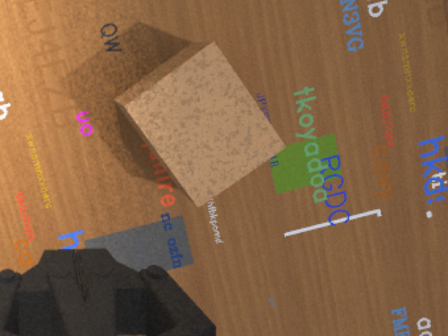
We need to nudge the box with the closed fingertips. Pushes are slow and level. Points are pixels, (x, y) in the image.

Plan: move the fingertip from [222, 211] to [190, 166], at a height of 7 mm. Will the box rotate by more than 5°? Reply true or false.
true

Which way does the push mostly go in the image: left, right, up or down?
up
